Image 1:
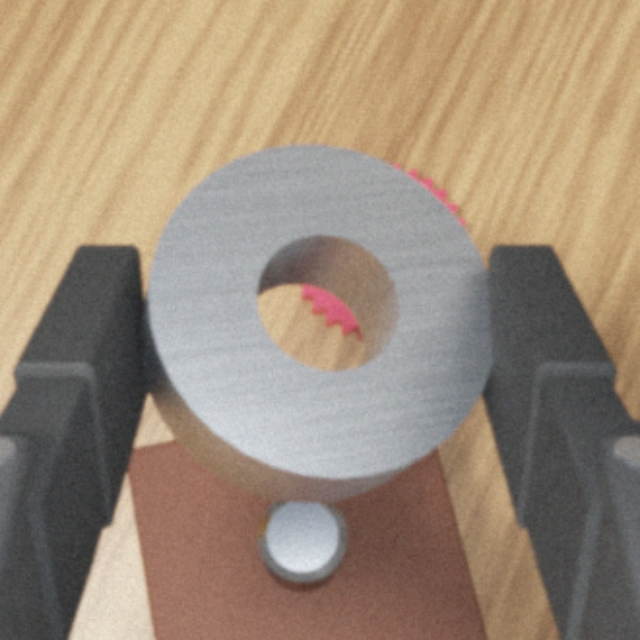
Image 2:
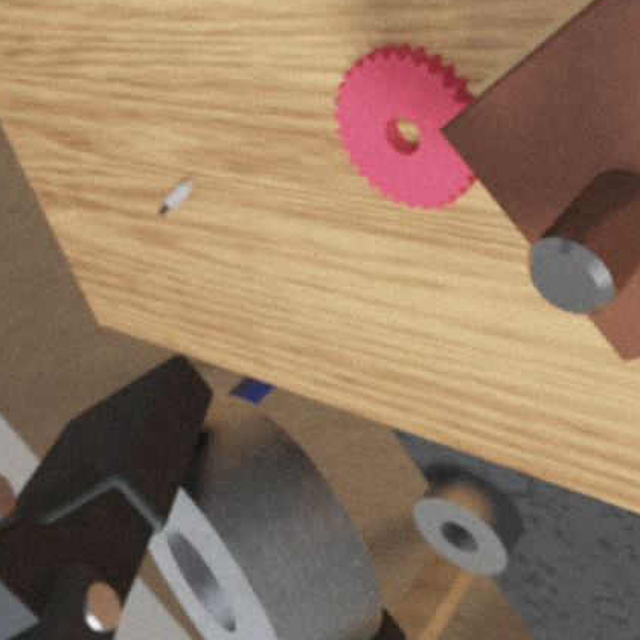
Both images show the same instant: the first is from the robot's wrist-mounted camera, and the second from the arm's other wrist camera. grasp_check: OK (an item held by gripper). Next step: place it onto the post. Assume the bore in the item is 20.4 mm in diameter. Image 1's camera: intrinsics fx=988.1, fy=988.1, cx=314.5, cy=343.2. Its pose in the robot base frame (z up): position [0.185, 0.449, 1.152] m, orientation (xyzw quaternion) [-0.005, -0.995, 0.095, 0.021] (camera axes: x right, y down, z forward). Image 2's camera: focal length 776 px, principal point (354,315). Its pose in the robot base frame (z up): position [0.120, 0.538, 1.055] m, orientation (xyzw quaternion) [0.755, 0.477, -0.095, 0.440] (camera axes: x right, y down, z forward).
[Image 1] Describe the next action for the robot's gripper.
Tilt the item's rear end 13° left, pivoting on its leading end. Move the item 20 mm down in the image. Then slide it straight on.
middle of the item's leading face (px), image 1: (301,344)
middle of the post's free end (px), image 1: (302,535)
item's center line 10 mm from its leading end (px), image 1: (315,322)
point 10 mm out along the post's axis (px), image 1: (302,527)
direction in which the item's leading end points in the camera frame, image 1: [-0.23, 0.33, 0.92]
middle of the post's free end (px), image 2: (563,283)
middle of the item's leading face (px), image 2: (286,516)
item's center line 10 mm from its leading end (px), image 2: (240,549)
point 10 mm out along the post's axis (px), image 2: (536,314)
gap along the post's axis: 67 mm
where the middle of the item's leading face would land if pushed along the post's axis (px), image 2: (492,292)
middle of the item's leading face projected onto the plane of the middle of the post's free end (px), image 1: (302,443)
